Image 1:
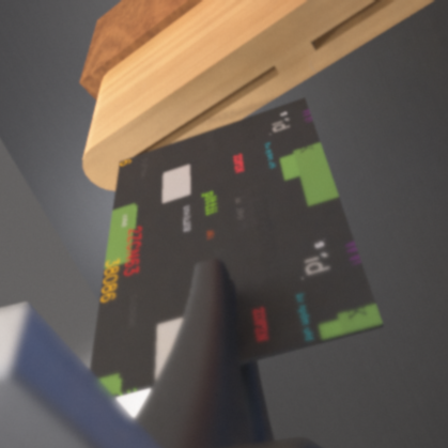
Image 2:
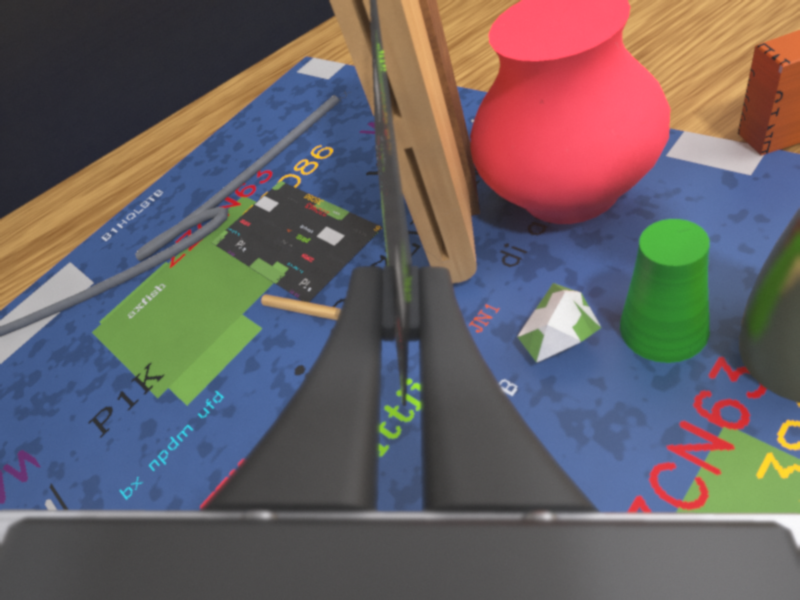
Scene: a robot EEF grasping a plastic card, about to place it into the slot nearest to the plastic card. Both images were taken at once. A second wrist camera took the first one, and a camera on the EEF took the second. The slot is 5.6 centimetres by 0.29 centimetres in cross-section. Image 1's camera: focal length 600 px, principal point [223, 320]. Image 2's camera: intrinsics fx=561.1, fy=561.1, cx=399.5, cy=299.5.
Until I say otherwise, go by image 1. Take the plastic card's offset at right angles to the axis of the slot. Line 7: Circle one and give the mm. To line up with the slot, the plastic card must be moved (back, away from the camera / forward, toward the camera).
Back, away from the camera, 3.5 mm

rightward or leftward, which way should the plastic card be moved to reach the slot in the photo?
leftward

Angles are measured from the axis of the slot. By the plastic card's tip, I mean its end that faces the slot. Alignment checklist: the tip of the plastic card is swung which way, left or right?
left

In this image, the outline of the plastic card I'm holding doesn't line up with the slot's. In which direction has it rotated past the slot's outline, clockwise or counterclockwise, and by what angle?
Clockwise, 17°.

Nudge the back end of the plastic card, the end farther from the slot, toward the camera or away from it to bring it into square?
Away from it
